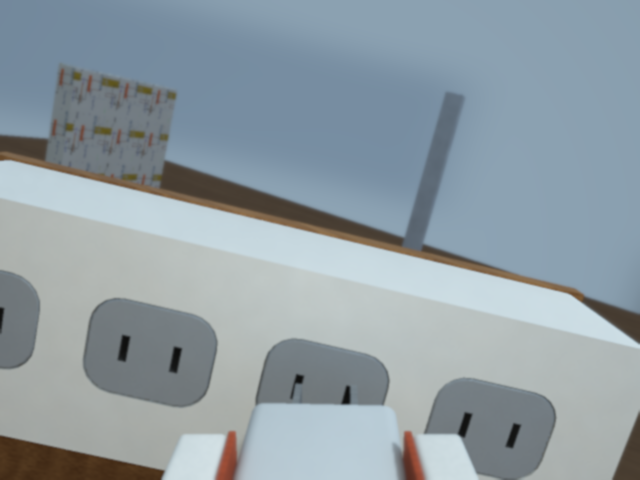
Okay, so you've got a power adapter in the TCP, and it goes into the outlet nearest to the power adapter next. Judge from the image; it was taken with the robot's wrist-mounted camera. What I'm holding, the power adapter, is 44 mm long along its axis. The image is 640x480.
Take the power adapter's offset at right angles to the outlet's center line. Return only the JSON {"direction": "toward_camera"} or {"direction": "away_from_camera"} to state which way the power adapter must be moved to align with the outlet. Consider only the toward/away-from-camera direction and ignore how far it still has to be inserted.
{"direction": "away_from_camera"}
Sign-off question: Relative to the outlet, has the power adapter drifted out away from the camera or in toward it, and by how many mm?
In toward the camera, 3.4 mm
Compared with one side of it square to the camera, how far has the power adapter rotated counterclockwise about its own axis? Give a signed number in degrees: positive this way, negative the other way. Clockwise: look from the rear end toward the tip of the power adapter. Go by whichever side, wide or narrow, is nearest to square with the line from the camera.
3
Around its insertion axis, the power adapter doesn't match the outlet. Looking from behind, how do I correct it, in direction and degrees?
Clockwise by 14°
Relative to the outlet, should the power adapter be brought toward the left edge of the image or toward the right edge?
It should be brought toward the left edge.
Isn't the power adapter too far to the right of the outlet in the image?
Yes
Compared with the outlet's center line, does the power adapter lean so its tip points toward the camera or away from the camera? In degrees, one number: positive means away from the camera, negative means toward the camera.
-2
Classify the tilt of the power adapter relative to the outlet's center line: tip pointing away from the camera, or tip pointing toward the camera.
Toward
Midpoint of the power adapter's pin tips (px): x=326, y=395
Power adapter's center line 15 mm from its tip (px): x=324, y=432
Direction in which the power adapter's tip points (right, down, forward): [0.04, -0.25, 0.97]
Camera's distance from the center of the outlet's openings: 14.6 cm
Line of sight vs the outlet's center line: 27°
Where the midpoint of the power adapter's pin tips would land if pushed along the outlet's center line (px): x=325, y=380
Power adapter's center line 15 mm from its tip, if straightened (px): x=327, y=430
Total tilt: 3°
